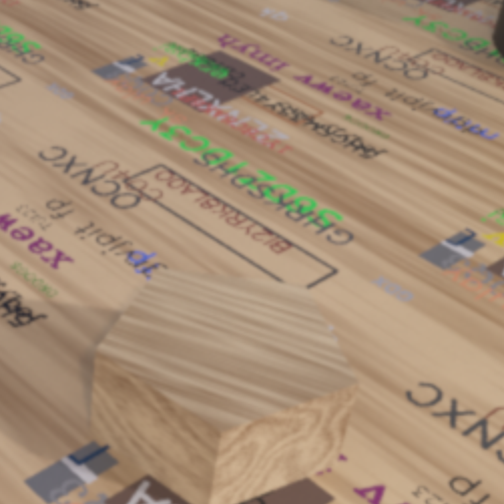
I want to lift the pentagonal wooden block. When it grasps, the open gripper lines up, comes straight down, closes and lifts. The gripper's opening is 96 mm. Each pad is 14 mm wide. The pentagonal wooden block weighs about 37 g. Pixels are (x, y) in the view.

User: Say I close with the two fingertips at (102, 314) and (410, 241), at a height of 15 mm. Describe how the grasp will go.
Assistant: A finger catches its edge, and pushes it aside.
